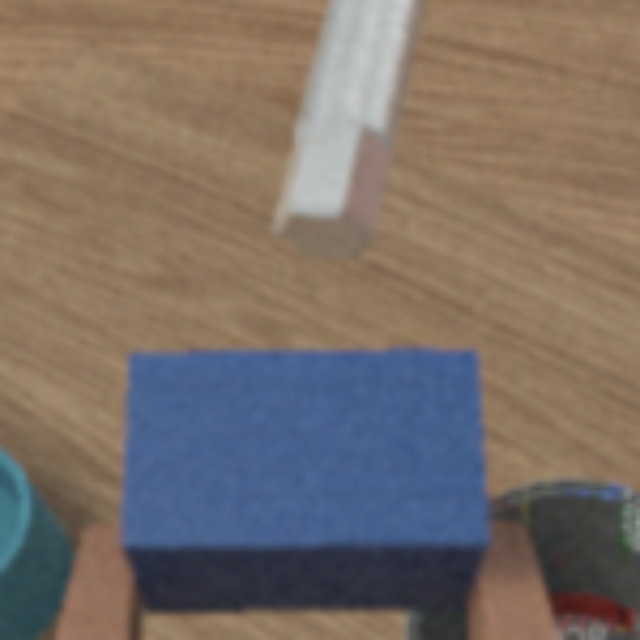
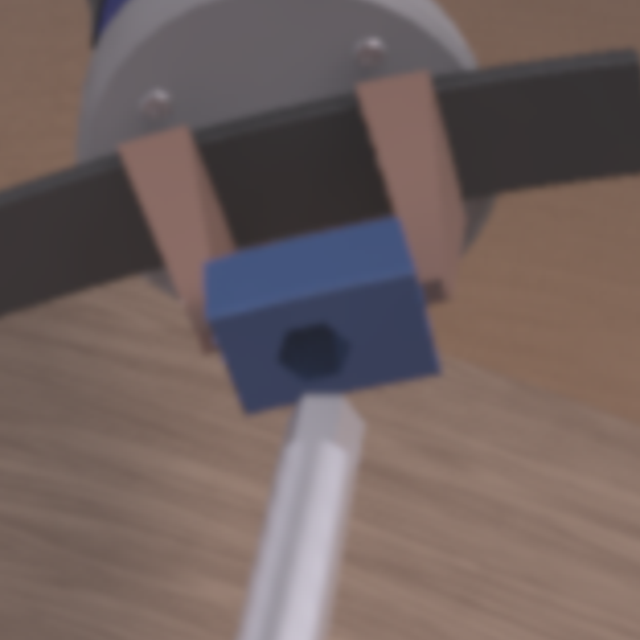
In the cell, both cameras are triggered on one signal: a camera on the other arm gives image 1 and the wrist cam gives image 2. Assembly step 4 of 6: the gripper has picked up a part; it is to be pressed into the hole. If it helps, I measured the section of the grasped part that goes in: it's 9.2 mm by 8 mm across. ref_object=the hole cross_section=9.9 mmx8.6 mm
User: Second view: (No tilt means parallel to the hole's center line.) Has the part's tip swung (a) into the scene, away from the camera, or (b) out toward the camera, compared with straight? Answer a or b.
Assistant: b
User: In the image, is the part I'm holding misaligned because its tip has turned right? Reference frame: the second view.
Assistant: Yes
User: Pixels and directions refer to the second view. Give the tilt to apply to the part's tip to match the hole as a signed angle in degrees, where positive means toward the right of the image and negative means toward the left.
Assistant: -12°
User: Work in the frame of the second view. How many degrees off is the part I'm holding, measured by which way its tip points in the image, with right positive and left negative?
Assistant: 12°
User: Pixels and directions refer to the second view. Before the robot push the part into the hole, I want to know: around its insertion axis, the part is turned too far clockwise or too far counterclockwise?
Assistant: Too far clockwise
